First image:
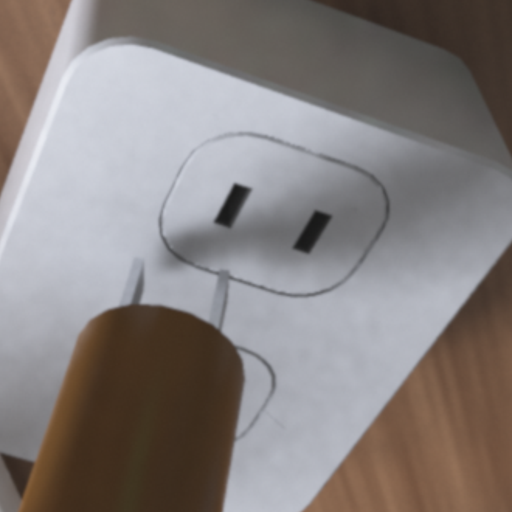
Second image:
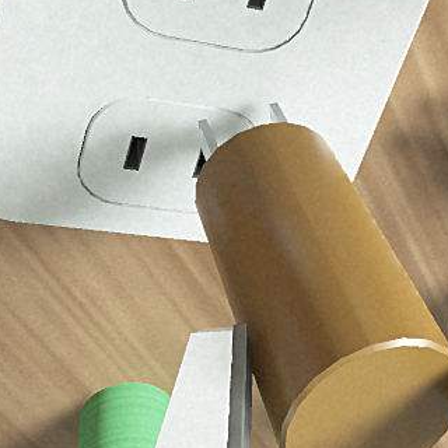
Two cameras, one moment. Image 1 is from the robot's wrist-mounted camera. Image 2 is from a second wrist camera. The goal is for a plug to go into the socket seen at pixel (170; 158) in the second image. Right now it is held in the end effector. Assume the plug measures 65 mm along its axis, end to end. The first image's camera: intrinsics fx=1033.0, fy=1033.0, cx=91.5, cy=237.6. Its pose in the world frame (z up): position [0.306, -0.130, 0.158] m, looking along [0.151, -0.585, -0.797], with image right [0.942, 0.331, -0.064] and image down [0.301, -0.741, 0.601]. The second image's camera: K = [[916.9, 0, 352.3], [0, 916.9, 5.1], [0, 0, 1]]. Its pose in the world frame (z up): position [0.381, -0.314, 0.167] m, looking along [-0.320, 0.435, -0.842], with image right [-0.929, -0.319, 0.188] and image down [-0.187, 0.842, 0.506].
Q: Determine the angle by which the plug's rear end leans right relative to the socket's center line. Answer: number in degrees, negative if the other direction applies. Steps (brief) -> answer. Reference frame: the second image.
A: Tip at (239, 125)
50 mm back along its center line: (334, 327)
If it were straight, that would be at (271, 361)
The difference has a component of 64.4 px right
At about 7.68 px/mm, that's 64.4 / 7.68 = 8.4 mm
Its rear end leans asin(8.4 / 50) = 10° that way, so its tip points left
Final answer: +10
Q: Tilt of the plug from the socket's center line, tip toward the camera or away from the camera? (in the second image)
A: away
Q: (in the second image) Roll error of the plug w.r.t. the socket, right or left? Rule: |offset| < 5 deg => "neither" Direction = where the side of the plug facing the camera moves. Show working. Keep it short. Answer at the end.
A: Across its tip, its midline runs from (199, 134) to (278, 115)
Matched to the socket, that would run from (200, 122) to (276, 127)
So it's rolled about 20° left
Final answer: left
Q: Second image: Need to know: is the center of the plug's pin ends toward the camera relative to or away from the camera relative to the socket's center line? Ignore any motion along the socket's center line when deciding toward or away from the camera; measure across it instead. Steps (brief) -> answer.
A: The second image: tip at (239, 125), socket at (170, 158)
The first image: tip at (181, 277), socket at (272, 219)
Let g be the gap along the axis, d the offset away from the second image's camera, and s the offset to the right in the second image
s ≈ 12.6 mm
In the second image it looks -5.0 mm out along the axis: 0.64 g + 0.77 d - 0.04 s = -5.0
In the first image it looks 6.9 mm out along the axis: 0.59 g - 0.79 d - 0.19 s = 6.9
Solving: g = 3.8 mm, d = -9.0 mm
Final answer: toward
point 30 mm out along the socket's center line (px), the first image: (290, 362)
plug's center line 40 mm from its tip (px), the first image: (125, 499)
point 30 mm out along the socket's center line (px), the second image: (174, 283)
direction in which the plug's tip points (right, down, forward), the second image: [-0.35, -0.42, 0.84]
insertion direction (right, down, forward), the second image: [-0.19, -0.51, 0.84]
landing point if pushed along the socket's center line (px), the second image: (237, 112)
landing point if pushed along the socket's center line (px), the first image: (181, 262)
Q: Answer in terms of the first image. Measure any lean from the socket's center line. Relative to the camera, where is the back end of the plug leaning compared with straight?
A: Away from the camera
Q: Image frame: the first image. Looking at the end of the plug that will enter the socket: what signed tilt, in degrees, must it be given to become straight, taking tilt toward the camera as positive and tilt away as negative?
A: -3°
